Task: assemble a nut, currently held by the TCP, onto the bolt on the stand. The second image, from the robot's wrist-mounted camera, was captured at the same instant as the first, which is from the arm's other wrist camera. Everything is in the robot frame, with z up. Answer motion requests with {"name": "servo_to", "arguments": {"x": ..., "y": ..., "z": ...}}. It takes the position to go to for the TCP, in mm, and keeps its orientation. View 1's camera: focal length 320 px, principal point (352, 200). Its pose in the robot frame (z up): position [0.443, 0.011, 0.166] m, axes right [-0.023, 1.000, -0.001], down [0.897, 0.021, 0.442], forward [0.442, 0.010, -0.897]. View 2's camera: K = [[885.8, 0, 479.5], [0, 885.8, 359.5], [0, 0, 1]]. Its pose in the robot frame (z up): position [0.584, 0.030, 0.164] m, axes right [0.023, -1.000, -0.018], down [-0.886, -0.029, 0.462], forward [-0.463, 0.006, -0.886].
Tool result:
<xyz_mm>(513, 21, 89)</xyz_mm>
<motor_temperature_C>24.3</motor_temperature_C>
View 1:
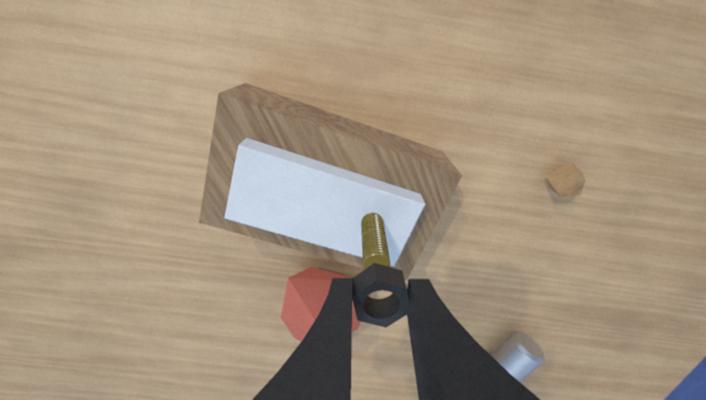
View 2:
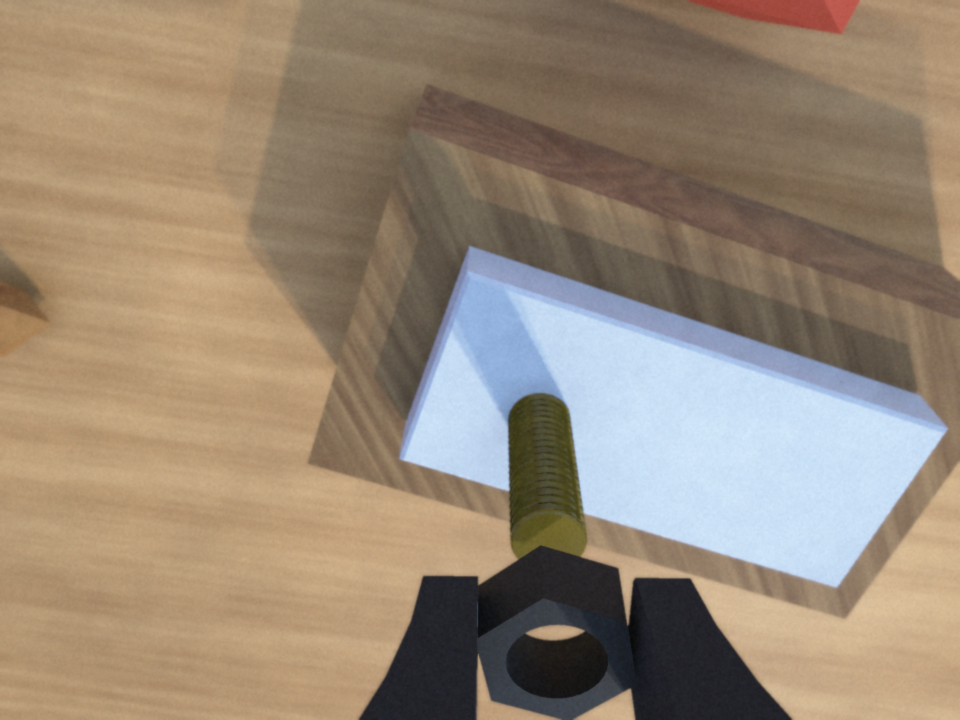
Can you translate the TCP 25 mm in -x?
{"name": "servo_to", "arguments": {"x": 488, "y": 21, "z": 89}}
